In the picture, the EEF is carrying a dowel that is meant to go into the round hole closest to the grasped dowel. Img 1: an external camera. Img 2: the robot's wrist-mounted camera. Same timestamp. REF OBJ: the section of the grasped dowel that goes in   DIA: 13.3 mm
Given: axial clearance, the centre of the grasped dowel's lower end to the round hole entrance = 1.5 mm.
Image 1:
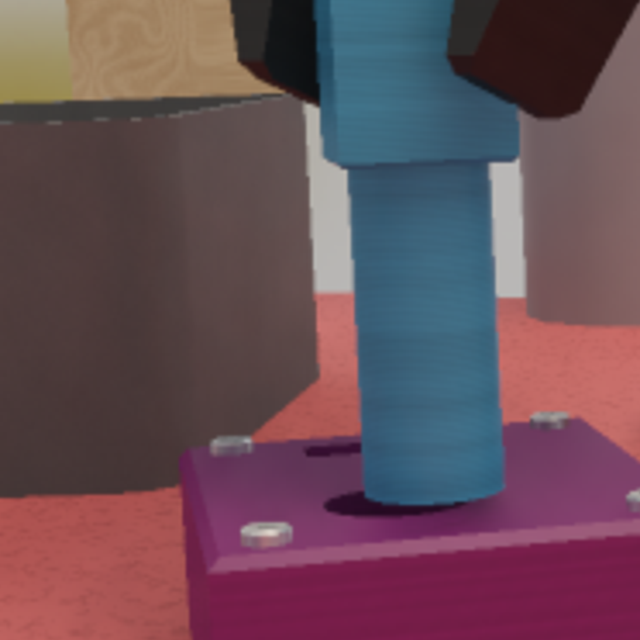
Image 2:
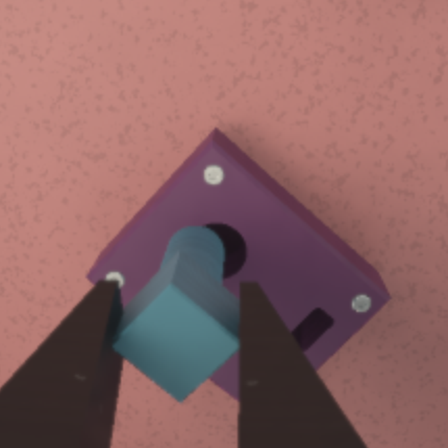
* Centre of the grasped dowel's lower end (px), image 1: (434, 489)
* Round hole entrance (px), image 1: (397, 501)
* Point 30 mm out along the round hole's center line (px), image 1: (381, 187)
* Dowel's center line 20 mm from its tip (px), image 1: (424, 279)
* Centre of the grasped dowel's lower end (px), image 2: (195, 252)
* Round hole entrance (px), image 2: (216, 251)
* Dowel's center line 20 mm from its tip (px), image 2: (188, 284)
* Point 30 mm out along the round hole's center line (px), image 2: (210, 301)
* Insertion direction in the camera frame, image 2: [0.00, -0.08, 1.00]
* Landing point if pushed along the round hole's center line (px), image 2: (196, 250)
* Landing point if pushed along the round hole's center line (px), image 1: (435, 506)

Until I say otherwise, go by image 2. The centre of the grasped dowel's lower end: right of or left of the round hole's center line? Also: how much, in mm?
5 mm left

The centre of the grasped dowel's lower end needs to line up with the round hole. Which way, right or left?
Right

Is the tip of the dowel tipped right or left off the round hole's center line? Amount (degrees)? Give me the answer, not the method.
0.0°

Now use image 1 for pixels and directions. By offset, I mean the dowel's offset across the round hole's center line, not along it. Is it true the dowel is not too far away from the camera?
Yes

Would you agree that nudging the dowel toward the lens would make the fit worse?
Yes

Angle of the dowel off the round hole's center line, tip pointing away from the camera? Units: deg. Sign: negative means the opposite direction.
0.0
